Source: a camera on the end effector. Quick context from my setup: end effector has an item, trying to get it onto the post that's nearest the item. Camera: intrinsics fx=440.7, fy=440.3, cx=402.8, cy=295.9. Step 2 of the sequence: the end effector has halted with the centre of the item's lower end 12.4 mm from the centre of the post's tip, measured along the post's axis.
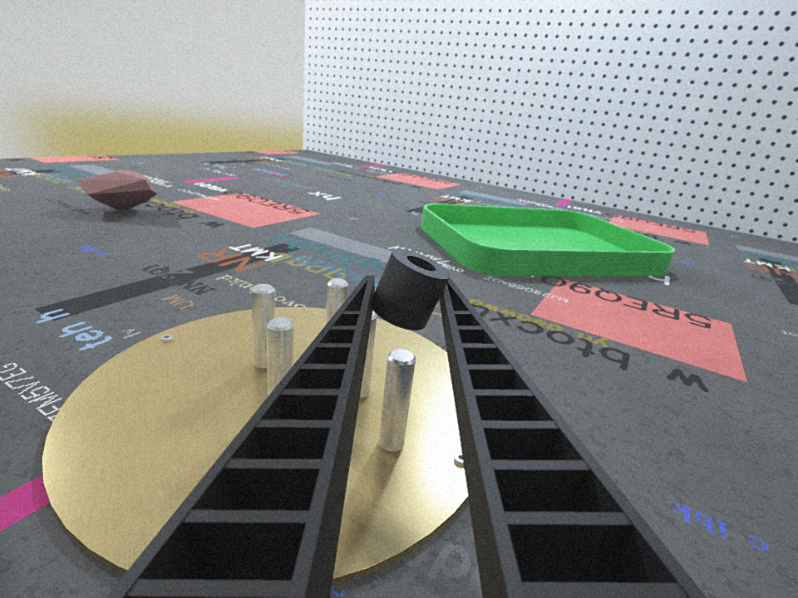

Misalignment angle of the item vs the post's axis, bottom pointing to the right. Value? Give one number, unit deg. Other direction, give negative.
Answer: -16
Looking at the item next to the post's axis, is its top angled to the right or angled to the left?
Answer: Right
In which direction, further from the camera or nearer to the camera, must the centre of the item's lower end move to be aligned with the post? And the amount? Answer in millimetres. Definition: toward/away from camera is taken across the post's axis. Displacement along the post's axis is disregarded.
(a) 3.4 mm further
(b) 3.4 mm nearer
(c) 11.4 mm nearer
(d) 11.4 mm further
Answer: b
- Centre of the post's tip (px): [402, 355]
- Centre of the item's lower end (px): [398, 314]
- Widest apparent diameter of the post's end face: 23 px
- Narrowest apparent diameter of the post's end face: 12 px
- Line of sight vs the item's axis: 67 degrees
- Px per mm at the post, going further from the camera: 1.6
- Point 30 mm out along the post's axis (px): [413, 265]
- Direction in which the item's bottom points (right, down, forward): [-0.39, 0.85, 0.35]
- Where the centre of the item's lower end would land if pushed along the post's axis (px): [394, 348]
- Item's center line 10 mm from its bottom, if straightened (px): [401, 284]
